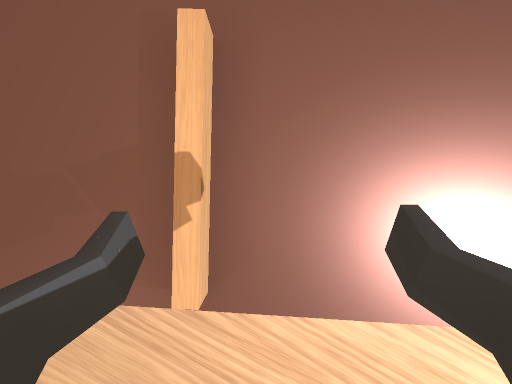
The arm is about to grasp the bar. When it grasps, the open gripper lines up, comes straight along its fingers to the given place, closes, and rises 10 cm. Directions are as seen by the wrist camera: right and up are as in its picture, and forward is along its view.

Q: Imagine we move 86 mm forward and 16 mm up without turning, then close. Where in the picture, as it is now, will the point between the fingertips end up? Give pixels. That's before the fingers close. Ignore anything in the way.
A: [260, 188]

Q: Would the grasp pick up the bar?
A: No

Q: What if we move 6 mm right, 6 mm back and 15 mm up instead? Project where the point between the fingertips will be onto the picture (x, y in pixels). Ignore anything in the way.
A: [281, 188]

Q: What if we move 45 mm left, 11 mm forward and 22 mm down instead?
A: [149, 281]

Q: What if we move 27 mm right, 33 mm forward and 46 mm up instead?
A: [317, 126]

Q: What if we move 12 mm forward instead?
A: [262, 227]
